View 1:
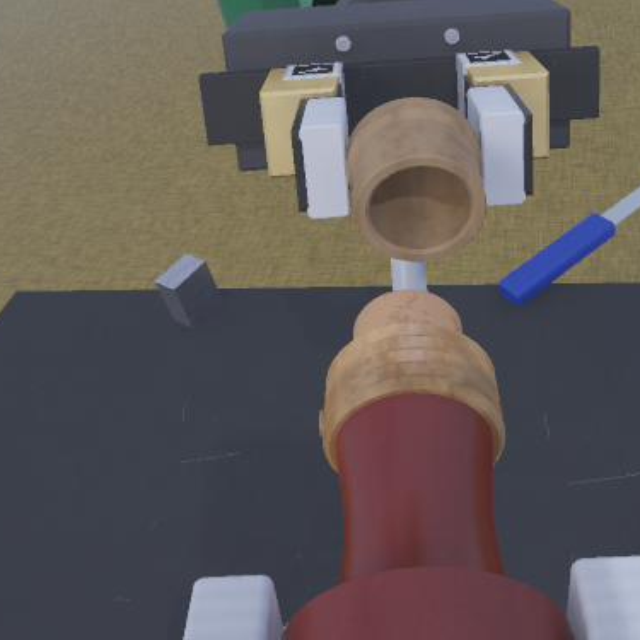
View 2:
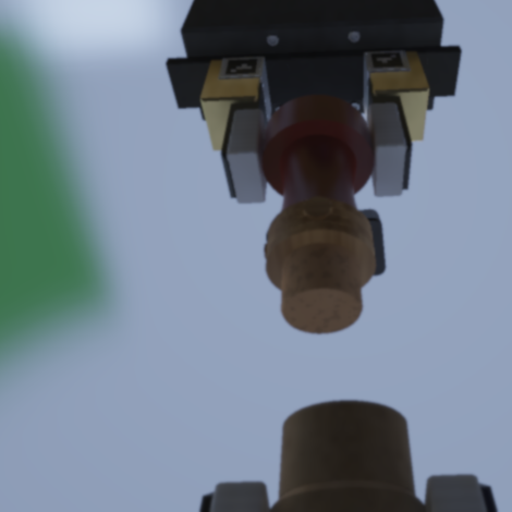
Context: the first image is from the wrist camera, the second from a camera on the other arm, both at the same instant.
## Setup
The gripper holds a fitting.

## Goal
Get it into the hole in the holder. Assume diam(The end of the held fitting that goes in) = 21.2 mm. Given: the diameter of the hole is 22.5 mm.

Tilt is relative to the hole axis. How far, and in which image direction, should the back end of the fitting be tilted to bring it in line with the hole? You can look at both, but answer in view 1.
2° to the right
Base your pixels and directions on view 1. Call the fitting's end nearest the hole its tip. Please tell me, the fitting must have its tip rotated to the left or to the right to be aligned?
To the left.
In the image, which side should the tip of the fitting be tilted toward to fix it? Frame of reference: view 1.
Left
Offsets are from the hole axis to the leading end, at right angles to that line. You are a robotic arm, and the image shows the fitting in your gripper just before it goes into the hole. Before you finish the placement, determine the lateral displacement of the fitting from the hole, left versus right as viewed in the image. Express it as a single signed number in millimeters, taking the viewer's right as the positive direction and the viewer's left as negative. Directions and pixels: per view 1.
-5.5 mm
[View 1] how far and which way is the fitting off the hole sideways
5.5 mm left
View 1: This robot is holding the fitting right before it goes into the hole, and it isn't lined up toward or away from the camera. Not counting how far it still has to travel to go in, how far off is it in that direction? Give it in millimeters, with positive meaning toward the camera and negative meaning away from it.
-9.4 mm
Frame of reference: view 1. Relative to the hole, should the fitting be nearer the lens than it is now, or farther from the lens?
Nearer
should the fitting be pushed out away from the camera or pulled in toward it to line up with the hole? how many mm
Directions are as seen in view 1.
pulled in toward the camera, 9.4 mm
